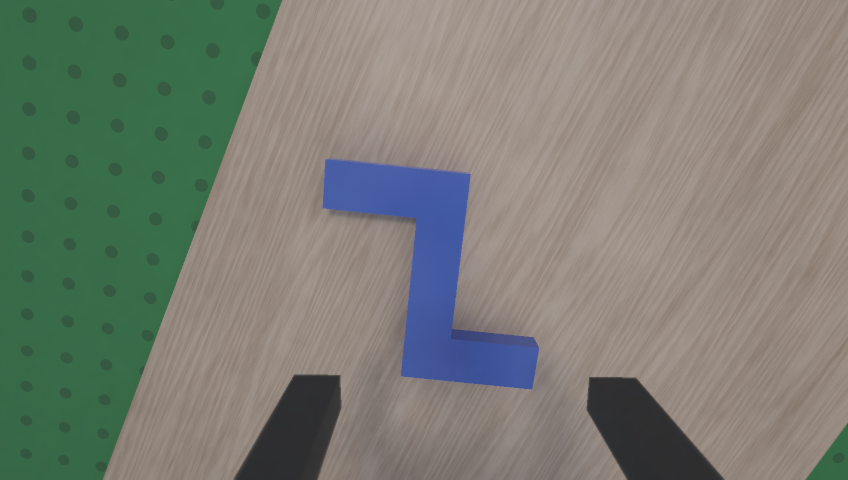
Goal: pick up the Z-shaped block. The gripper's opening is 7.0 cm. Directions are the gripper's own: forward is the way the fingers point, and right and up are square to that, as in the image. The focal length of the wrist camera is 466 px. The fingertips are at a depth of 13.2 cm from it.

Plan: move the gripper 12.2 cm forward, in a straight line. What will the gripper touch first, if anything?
The table

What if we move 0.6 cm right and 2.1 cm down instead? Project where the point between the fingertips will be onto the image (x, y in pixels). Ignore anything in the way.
[482, 458]

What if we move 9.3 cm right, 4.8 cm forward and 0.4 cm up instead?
[701, 317]
